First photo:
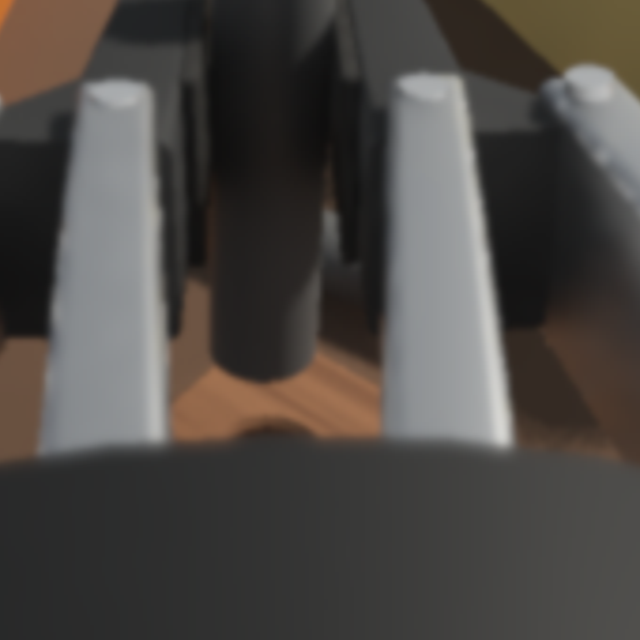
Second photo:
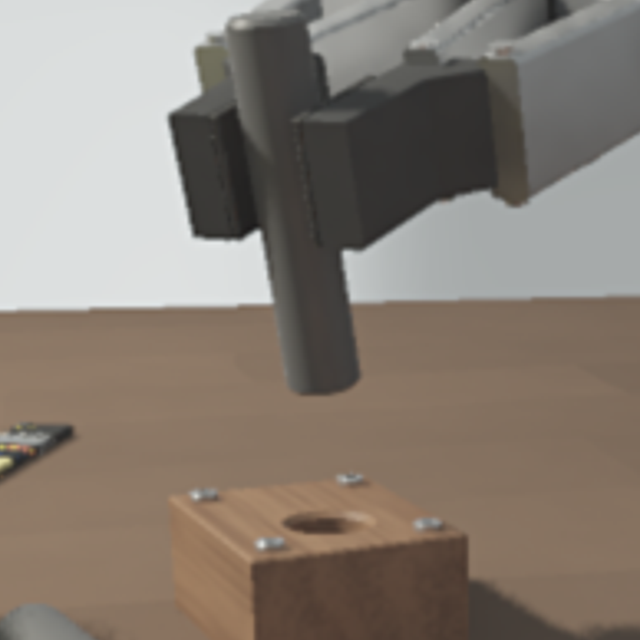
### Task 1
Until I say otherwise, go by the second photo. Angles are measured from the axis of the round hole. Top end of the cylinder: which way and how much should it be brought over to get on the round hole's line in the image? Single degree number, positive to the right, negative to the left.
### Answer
7°
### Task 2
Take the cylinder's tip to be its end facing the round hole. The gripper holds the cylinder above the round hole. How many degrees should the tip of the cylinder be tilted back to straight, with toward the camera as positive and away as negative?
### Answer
+7°
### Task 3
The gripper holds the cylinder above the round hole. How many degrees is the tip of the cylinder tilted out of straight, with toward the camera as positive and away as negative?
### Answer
-7°
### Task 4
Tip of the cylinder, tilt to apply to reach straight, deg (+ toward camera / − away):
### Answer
7°
